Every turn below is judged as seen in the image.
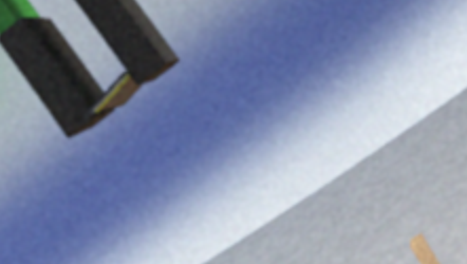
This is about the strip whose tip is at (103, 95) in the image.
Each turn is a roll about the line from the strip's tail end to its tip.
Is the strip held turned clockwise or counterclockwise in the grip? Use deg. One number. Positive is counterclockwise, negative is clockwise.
10
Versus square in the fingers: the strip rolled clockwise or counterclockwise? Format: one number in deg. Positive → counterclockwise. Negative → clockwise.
10
